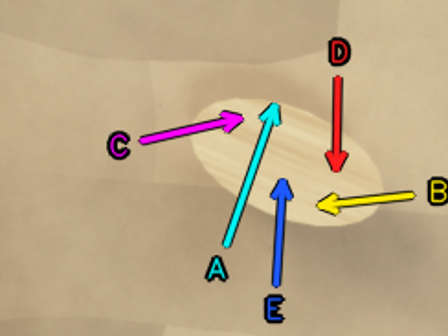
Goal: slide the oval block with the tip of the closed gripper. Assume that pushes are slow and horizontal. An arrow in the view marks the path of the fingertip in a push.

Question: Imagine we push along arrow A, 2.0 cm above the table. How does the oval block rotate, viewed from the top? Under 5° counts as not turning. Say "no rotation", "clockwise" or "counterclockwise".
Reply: clockwise
